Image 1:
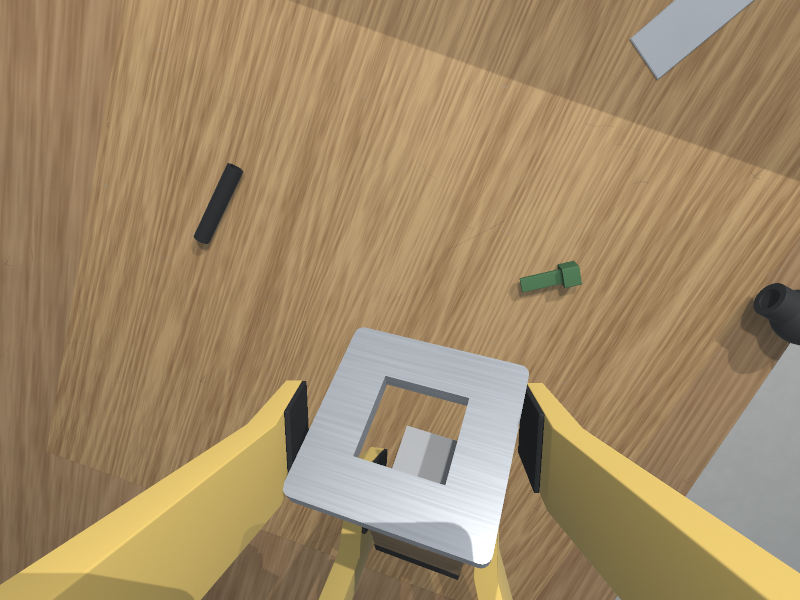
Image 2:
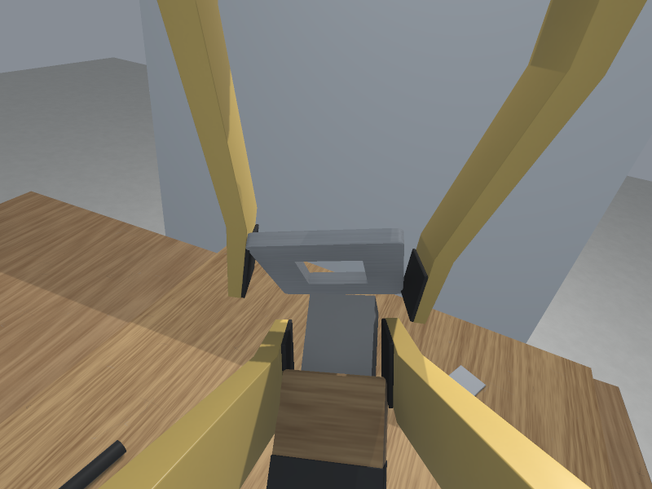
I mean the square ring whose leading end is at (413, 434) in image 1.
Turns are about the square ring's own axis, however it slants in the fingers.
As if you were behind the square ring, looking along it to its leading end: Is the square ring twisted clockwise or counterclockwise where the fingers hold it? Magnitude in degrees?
Clockwise, 18°
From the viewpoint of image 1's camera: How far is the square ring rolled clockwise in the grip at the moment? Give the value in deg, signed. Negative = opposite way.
+18
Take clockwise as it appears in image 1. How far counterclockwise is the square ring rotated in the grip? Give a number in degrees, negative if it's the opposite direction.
-18
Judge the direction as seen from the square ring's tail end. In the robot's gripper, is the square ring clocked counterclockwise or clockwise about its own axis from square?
Clockwise
